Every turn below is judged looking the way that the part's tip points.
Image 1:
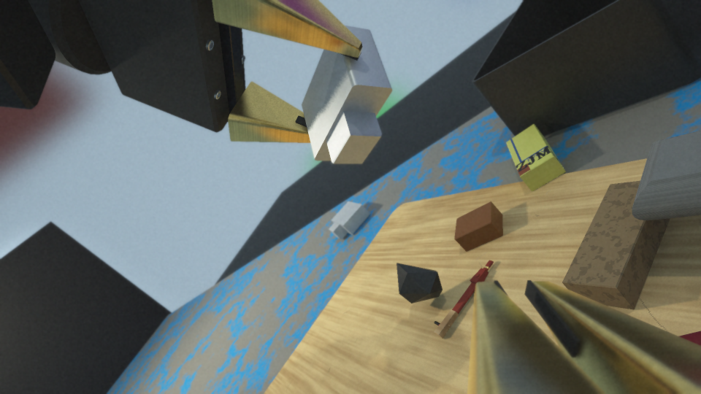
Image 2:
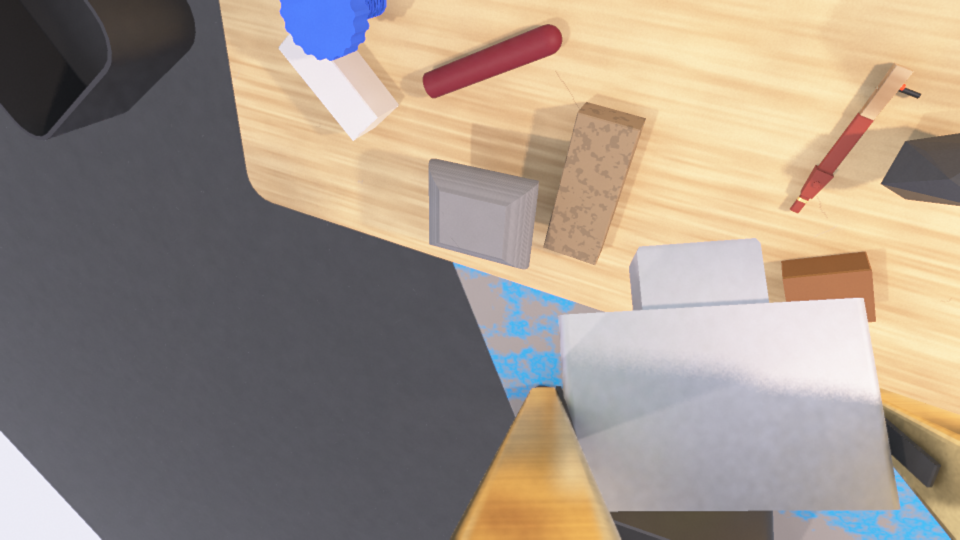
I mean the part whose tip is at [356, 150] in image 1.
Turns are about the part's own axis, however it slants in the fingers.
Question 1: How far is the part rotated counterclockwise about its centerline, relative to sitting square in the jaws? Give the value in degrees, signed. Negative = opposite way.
12
